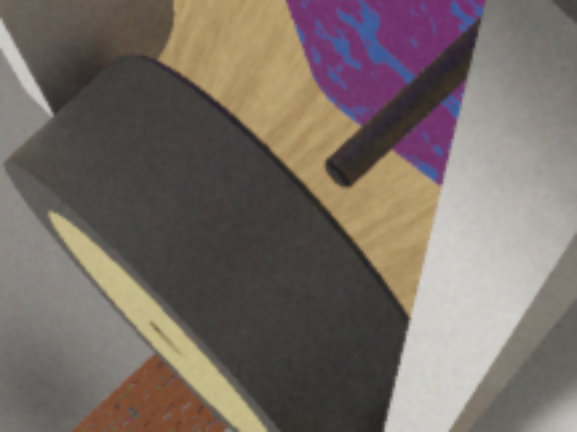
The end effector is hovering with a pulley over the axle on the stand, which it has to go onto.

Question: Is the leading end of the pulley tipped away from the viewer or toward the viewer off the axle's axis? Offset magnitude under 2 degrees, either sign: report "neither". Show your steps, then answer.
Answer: If it were straight, the pulley would be seen about 78° from end-on
It's seen about 79° from end-on
Its back end leans 79 - 78 = 1° away from the viewer, so its leading end points toward the viewer
Final answer: neither

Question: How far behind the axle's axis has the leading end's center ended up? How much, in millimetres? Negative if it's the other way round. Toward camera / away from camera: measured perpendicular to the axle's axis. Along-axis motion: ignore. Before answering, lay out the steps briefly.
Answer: Leading end at [279, 232], axle at [334, 177]
Gap along the axis ≈ 8.5 mm
Pushed straight on, it lands at [343, 173]
Its miss has a component of 8.8 px toward the viewer
Scale that way ≈ 2.74 px/mm
Offset = 8.8 / 2.74 = 3.2 mm
Final answer: -3.2

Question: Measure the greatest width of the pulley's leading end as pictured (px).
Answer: 468

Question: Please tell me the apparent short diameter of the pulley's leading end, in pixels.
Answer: 92

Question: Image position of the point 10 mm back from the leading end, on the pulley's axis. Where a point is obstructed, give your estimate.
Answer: [204, 303]

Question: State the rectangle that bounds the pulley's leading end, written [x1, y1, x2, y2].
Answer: [121, 48, 442, 399]

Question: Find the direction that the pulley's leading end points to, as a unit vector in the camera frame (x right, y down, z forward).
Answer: [0.72, -0.69, 0.07]

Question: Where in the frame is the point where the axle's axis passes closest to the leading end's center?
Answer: [272, 234]
